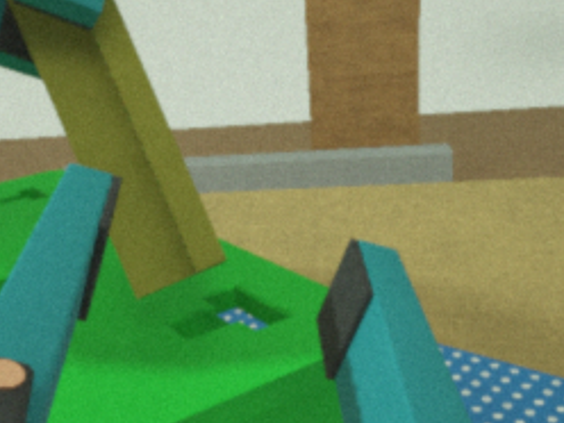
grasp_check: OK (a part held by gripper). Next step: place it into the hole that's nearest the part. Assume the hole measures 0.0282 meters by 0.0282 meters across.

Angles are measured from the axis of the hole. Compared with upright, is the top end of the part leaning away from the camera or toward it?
away
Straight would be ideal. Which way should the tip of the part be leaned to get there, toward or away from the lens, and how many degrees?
Away from the lens, 24°
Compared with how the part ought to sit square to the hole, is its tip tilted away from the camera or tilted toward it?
Toward it
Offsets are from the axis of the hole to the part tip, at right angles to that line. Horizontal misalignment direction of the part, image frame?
left
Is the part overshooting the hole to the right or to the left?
left
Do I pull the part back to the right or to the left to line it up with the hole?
right
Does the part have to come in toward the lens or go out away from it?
out
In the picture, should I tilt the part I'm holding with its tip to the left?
Yes
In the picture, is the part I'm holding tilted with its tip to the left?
No
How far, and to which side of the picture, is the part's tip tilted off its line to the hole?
17° to the right
